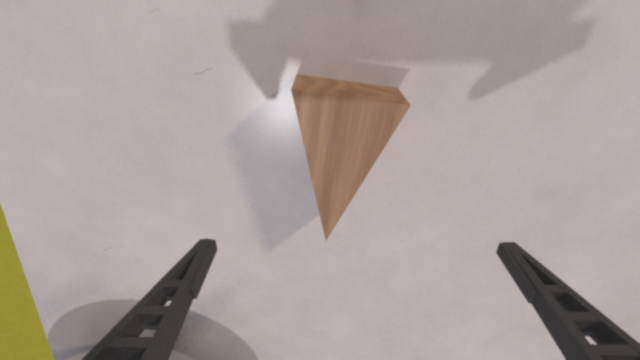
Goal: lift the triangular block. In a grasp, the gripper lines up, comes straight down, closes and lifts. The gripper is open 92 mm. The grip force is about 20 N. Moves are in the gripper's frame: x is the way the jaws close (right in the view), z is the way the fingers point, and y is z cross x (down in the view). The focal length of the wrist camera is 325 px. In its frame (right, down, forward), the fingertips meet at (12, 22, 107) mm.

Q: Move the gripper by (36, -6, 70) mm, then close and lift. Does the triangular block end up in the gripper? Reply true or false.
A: false

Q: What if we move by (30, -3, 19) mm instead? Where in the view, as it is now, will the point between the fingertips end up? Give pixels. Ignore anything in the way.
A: (433, 205)

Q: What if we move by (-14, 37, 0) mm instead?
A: (314, 318)
